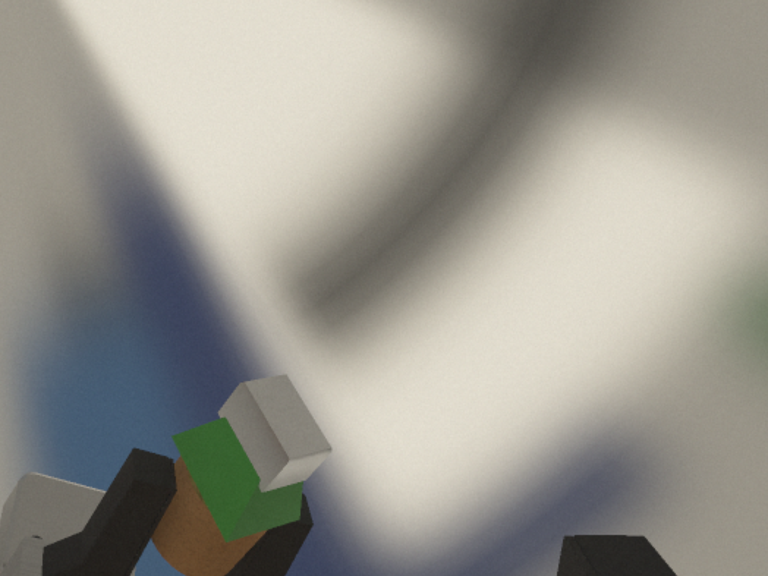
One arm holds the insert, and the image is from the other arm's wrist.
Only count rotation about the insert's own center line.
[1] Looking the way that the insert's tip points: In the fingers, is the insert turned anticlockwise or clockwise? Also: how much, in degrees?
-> Clockwise, 29.4 deg
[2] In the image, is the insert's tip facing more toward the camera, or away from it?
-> Toward
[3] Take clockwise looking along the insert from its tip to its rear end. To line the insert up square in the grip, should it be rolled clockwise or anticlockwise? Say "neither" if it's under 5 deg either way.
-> Clockwise
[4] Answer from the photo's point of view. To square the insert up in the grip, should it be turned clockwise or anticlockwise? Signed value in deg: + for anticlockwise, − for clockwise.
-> -29.4
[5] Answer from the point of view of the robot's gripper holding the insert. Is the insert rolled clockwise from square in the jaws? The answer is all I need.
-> Yes
